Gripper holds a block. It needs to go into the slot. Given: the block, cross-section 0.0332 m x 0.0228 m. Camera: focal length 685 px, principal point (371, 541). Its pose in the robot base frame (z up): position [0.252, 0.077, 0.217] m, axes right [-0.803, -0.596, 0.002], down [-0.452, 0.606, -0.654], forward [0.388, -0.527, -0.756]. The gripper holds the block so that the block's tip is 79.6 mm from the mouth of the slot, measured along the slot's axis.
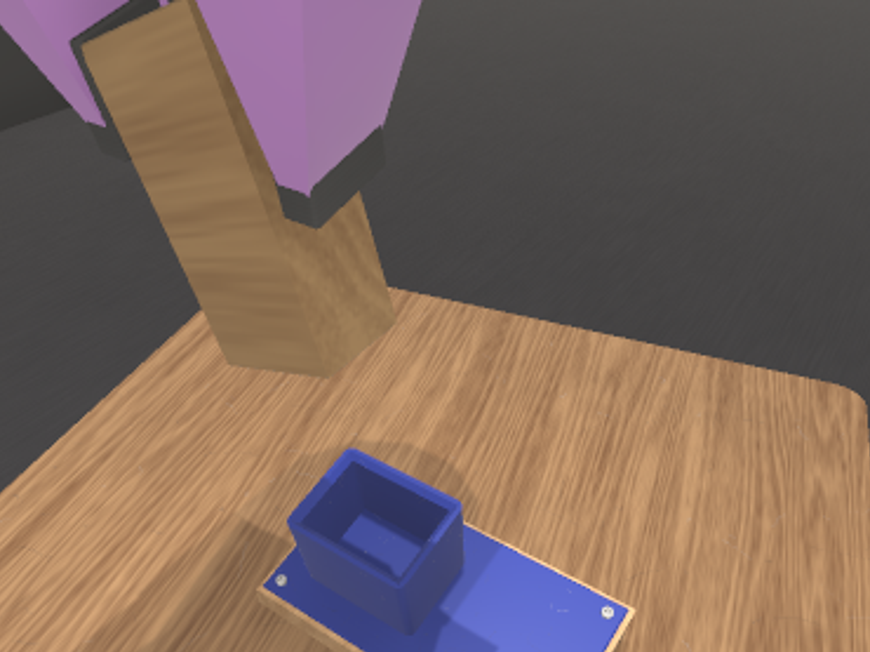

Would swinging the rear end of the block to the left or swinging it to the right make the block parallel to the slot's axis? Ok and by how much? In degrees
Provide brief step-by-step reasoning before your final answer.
Leading end at (310, 345)
50 mm back along its center line: (212, 89)
If it were straight, that would be at (245, 111)
The difference has a component of 28.7 px to the left
At about 5.94 px/mm, that's 28.7 / 5.94 = 4.8 mm
Its rear end leans asin(4.8 / 50) = 6° that way, so its leading end points to the right
So: right, 6°
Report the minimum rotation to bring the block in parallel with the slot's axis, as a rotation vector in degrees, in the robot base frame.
[-9, -19, 4]
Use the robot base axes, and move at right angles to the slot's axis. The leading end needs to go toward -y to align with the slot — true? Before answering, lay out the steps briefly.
Move to the right ≈ 5.0 mm, along [-0.67, -0.73, 0.17]
Move further from the camera ≈ 5.3 mm, along [0.75, -0.65, 0.15]
y: 5.0 × -0.73 + 5.3 × -0.65 = -7.1 mm
So: yes
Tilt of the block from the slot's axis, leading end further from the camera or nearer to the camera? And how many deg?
nearer, 21°
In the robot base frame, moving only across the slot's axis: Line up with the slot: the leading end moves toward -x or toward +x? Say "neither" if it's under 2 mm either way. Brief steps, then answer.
Move to the right ≈ 5.0 mm, along [-0.67, -0.73, 0.17]
Move further from the camera ≈ 5.3 mm, along [0.75, -0.65, 0.15]
x: 5.0 × -0.67 + 5.3 × 0.75 = 0.6 mm
So: neither
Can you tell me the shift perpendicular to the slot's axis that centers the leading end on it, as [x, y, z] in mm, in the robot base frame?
[0.6, -7.1, 1.6]
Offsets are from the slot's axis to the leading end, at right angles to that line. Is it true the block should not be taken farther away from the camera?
No
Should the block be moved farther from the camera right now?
Yes
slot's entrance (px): (373, 513)
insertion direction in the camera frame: [0.13, 0.50, 0.86]
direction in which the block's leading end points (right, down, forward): [0.29, 0.73, 0.62]
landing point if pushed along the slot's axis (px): (361, 530)
